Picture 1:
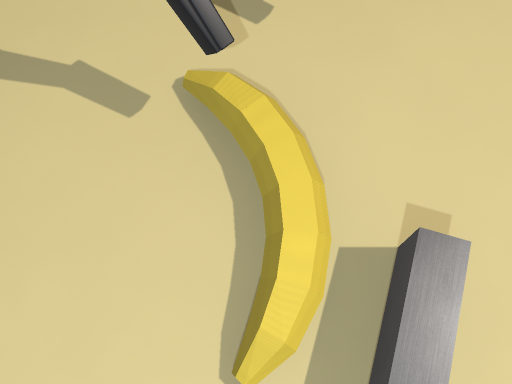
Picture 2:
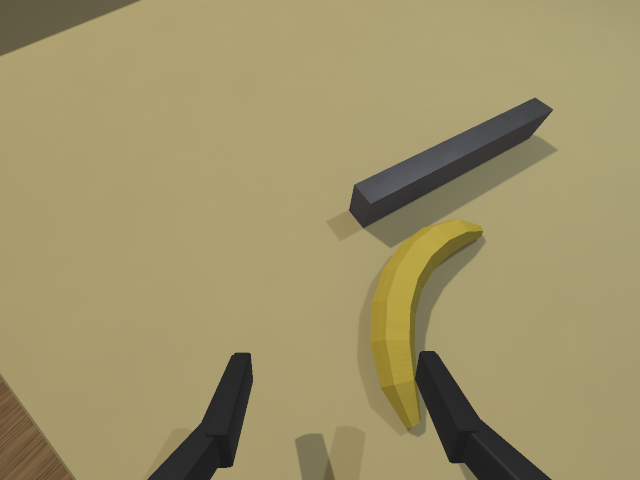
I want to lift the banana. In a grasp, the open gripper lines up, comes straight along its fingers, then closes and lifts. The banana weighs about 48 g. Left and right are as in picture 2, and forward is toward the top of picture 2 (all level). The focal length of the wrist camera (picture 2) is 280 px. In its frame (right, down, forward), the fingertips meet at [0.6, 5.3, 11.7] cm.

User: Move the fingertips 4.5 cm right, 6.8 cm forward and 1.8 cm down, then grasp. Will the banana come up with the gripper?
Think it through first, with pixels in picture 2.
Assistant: Open fingertips: [347, 244] and [462, 244]
Their height above the table: 2.9 cm
Way in: clear.
Between the pads: nothing. They close 0.2 cm to the side of it.
Answer: No.

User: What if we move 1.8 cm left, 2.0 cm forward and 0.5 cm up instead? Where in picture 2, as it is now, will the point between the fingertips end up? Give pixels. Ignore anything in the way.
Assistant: [293, 314]
